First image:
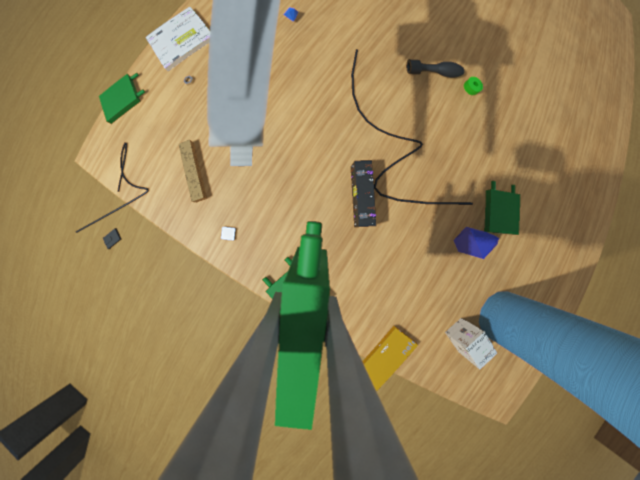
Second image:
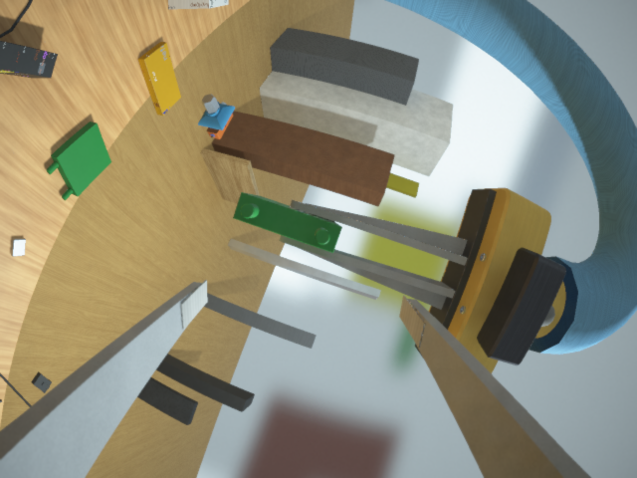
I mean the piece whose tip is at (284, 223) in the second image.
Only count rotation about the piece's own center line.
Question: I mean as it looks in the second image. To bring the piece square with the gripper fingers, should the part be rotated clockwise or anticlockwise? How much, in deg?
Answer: 1° anticlockwise
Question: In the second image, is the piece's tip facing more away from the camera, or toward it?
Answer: toward
